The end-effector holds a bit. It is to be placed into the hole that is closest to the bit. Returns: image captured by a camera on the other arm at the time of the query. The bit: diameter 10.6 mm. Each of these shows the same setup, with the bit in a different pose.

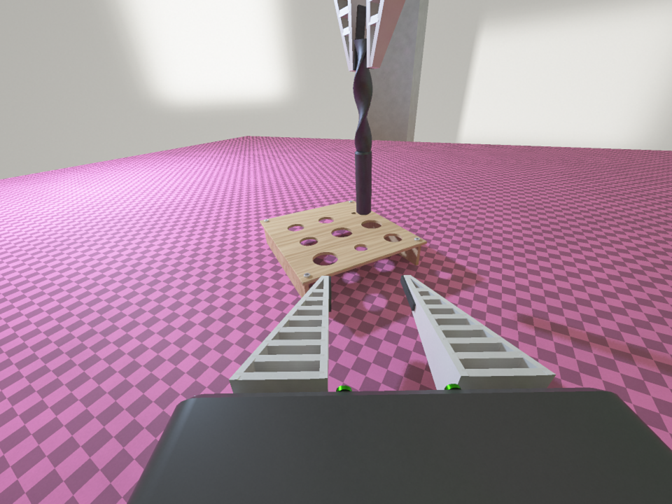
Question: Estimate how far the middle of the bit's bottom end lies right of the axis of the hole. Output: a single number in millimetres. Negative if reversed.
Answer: 2
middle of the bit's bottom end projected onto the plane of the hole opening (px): [363, 248]
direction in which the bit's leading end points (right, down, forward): [0.07, 0.79, 0.61]

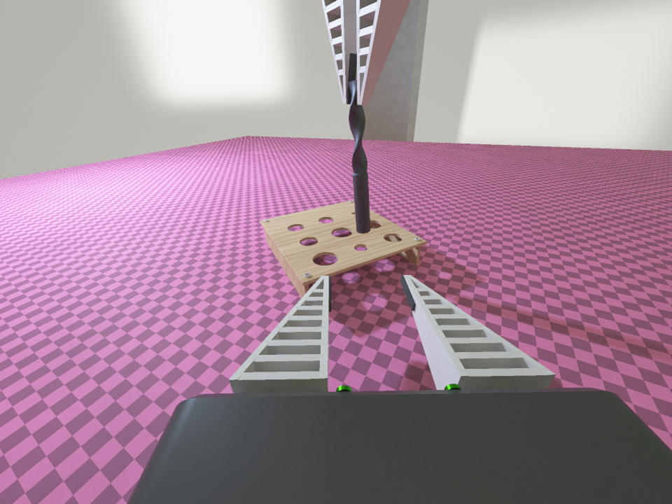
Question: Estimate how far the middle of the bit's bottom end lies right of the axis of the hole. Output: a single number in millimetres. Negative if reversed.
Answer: 2
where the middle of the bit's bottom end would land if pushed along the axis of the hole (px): [363, 247]
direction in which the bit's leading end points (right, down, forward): [0.10, 0.90, 0.42]

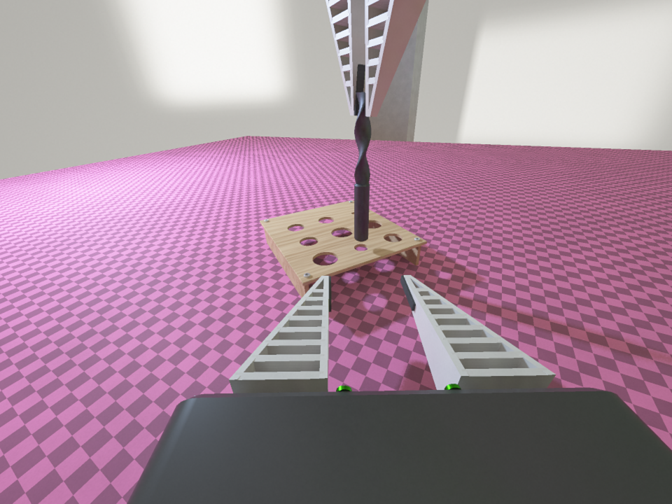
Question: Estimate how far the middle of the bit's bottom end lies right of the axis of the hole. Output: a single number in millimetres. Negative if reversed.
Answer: 0
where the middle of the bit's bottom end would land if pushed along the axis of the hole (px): [361, 247]
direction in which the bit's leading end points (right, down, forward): [0.04, 0.86, 0.51]

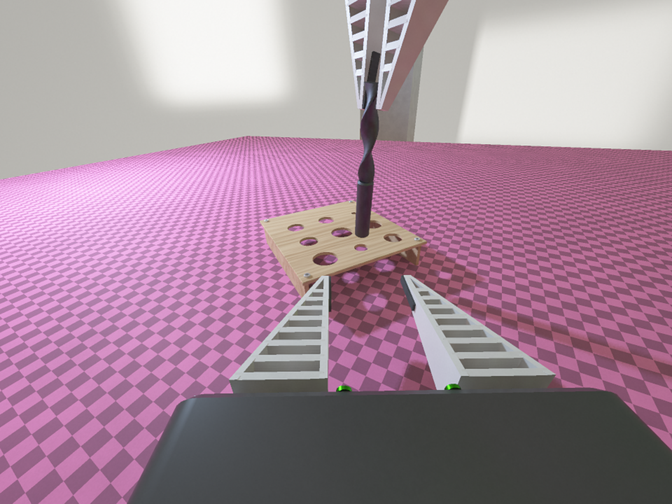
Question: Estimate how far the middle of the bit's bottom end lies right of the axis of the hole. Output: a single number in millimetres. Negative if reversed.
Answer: 0
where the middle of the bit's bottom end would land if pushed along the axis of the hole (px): [361, 249]
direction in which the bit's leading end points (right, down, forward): [0.01, 0.76, 0.65]

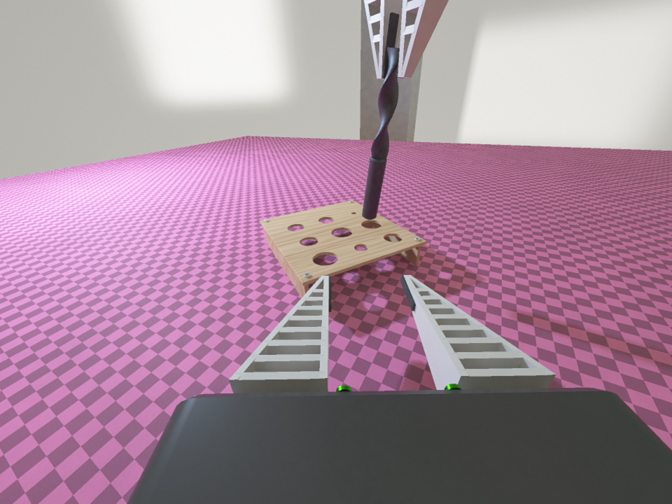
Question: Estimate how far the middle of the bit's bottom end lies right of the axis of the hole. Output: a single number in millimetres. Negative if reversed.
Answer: 5
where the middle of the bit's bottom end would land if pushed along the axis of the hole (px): [368, 248]
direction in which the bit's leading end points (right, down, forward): [-0.05, 0.76, 0.65]

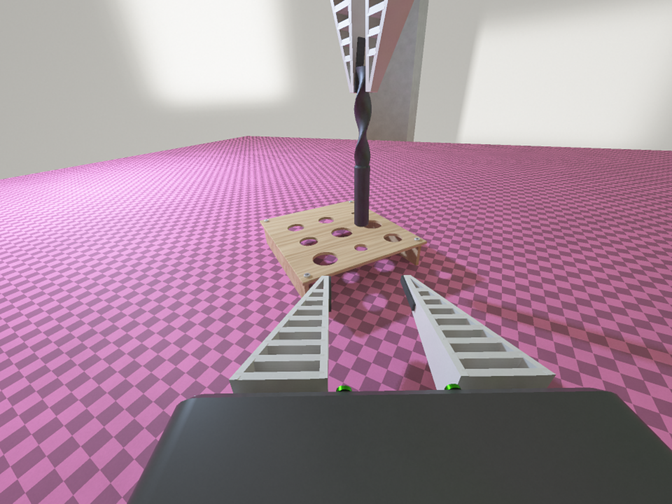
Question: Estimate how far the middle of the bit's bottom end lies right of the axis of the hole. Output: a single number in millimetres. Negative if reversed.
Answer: 0
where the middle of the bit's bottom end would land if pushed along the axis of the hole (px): [361, 247]
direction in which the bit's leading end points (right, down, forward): [0.04, 0.86, 0.51]

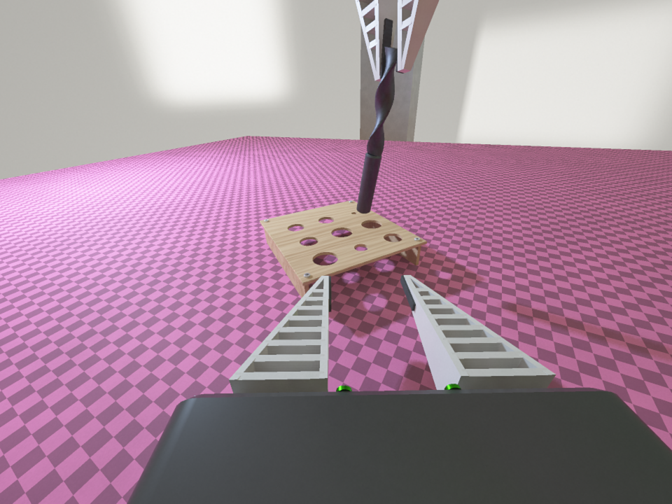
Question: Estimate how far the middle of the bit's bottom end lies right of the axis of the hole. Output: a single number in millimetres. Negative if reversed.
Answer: 1
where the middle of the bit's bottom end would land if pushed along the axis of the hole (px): [362, 243]
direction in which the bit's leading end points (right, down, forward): [-0.09, 0.73, 0.68]

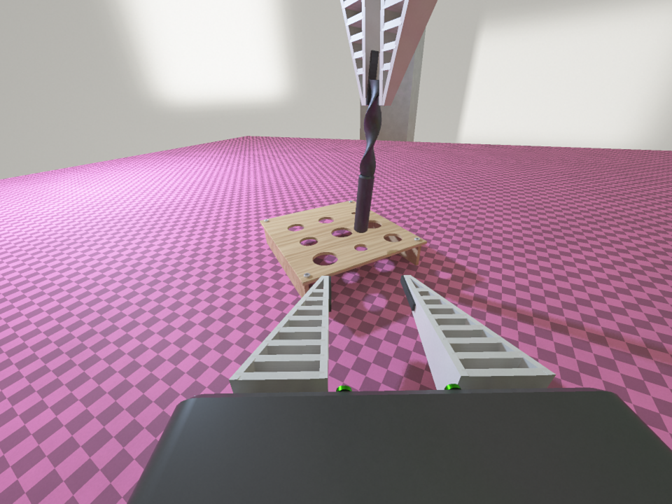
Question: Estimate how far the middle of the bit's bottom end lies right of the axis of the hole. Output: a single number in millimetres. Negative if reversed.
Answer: -1
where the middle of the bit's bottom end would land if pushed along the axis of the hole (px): [360, 245]
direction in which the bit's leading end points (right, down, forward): [-0.04, 0.81, 0.58]
